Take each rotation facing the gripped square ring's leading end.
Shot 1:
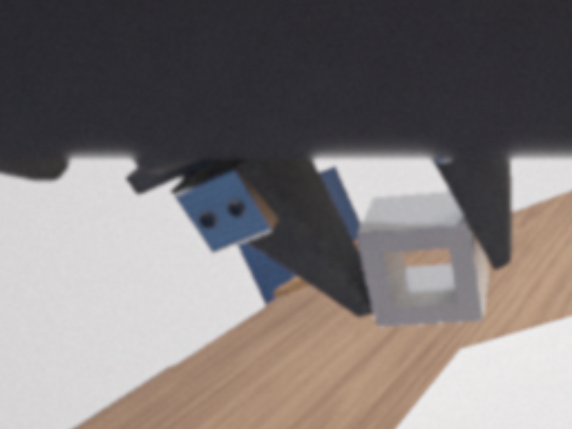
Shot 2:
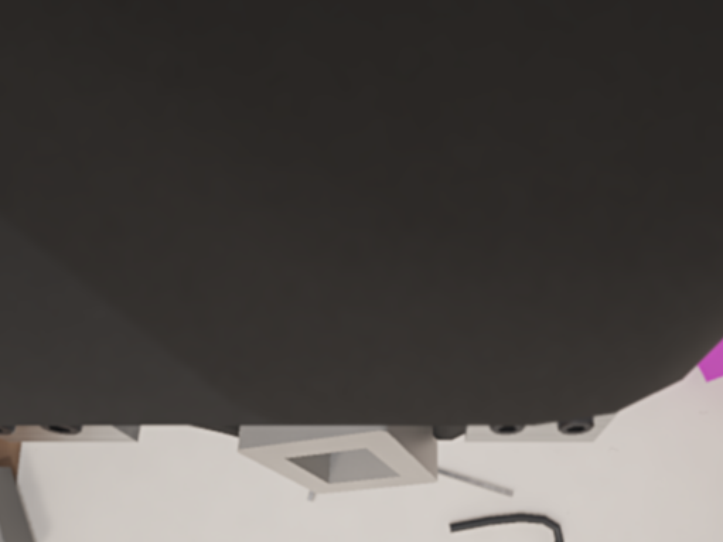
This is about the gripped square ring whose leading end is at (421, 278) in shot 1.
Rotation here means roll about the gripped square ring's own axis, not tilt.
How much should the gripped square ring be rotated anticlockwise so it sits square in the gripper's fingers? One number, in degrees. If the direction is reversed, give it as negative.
18
